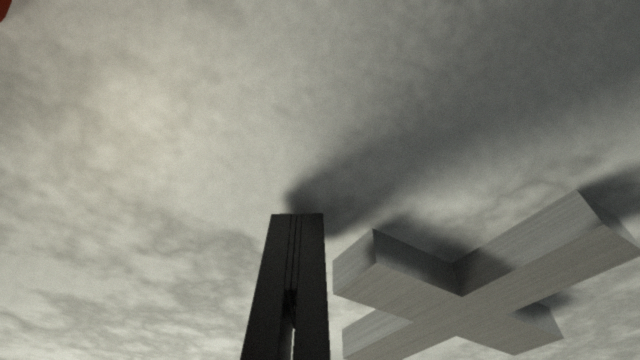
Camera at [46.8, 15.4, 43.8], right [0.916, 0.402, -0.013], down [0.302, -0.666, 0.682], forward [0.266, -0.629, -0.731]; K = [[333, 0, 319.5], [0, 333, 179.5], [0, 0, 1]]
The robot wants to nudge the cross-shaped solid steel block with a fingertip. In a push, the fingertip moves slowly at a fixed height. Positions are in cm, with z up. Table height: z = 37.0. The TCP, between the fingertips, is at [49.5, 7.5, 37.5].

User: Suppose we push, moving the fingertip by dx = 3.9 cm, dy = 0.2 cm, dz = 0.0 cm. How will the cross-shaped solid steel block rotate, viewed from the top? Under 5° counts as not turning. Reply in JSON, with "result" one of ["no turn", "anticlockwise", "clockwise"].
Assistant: {"result": "clockwise"}

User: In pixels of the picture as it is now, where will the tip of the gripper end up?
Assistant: [411, 263]

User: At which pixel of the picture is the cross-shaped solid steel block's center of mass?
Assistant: [453, 301]

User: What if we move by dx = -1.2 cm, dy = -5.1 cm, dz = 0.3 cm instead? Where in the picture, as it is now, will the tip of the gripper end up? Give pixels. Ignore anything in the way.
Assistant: [222, 309]

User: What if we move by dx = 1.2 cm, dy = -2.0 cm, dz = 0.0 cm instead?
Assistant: [310, 277]

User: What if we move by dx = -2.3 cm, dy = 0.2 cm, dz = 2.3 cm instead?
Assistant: [206, 288]
